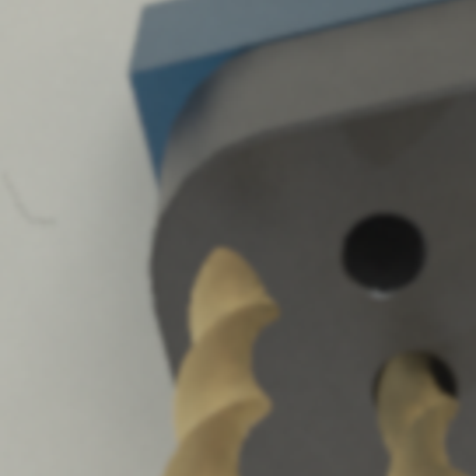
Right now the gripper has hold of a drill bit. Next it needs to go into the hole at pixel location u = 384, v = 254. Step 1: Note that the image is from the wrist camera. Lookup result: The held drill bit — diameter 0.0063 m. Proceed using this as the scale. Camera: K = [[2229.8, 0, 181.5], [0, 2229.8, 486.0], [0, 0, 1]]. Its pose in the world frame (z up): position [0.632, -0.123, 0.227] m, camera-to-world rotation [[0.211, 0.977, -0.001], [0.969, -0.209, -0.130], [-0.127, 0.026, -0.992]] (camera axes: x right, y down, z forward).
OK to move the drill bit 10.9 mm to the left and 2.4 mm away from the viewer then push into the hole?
No. That move goes the wrong way. Swing the drill bit's rear end 2.6 degrees to the right and 2.1 degrees toward the viewer, pivoting on its leading end. Move the drill bit 10.9 mm to the right and 2.4 mm away from the viewer. Then slide it straight in.
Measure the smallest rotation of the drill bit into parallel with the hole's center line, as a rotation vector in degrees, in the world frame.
[-3, -2, 1]
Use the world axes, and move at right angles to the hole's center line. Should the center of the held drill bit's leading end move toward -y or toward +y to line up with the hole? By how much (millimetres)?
+y, 10.4 mm
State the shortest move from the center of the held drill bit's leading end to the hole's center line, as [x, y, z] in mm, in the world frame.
[3.8, 10.4, -1.6]
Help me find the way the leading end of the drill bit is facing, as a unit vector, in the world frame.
[-0.43, 0.05, -0.90]
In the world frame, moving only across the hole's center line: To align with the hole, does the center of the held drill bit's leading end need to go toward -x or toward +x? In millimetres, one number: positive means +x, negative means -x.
3.8
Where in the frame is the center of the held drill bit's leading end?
x=239, y=284
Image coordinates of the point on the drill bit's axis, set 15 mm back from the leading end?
x=227, y=367
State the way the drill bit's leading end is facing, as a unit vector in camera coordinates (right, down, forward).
[0.07, -0.45, 0.89]
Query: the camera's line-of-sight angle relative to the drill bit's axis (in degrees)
21.8 degrees
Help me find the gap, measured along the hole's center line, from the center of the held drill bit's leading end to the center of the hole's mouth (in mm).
11.3 mm
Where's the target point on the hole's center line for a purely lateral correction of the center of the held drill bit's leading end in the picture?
x=392, y=304
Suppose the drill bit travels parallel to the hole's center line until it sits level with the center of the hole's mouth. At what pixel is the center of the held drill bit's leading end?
x=240, y=234
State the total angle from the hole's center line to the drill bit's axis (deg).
3.3 degrees
